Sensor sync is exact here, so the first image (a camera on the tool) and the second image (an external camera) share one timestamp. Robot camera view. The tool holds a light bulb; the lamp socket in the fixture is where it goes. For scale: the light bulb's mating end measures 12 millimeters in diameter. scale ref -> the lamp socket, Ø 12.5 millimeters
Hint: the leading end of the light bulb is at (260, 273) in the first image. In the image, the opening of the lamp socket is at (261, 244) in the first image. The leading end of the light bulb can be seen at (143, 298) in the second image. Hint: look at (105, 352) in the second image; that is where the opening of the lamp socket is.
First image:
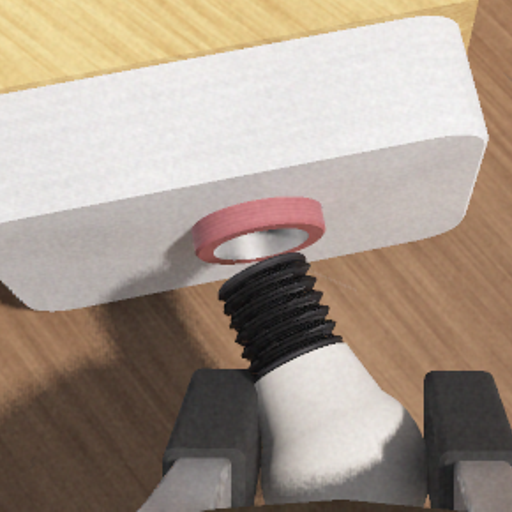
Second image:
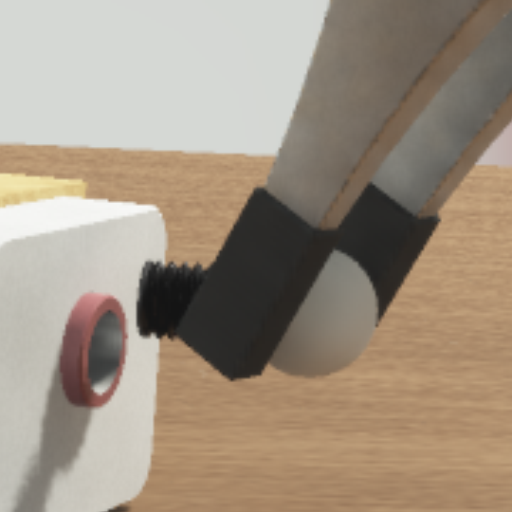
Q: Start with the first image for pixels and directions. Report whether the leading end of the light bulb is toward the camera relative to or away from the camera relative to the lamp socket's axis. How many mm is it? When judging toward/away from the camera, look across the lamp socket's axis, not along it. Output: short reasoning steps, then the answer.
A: The first image: leading end at (260, 273), lamp socket at (261, 244)
The second image: leading end at (143, 298), lamp socket at (105, 352)
Let g be the gap along the axis, d the offset away from the first image's camera, and s the offset to the right in the first image
s ≈ -0.7 mm
In the first image it looks 3.4 mm out along the axis: 0.97 g + 0.26 d = 3.4
In the second image it looks -8.6 mm across the axis (down is positive): 0.99 d - 0.17 s = -8.6
Solving: g = 5.9 mm, d = -8.8 mm
=> Toward, 8.8 mm

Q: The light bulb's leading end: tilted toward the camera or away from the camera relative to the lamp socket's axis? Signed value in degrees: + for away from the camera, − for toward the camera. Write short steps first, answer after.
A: If it were straight, the light bulb would be seen about 76° from end-on
It's seen about 76° from end-on
Its tail end leans 76 - 76 = 0°
=> 0

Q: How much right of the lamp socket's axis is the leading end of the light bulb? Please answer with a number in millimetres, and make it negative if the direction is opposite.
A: -0.7
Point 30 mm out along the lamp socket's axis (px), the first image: (305, 487)
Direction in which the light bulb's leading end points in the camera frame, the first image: [-0.41, -0.81, 0.41]
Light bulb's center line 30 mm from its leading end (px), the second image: (348, 314)
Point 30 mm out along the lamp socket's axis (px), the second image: (295, 377)
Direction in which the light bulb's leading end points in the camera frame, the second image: [-0.96, -0.10, 0.25]
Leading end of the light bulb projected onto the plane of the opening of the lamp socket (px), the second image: (107, 294)
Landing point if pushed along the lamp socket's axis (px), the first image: (252, 226)

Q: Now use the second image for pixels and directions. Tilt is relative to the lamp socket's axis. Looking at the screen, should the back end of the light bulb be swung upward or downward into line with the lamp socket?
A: downward

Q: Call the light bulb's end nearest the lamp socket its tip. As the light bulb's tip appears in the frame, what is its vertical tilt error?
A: Tip tilted down
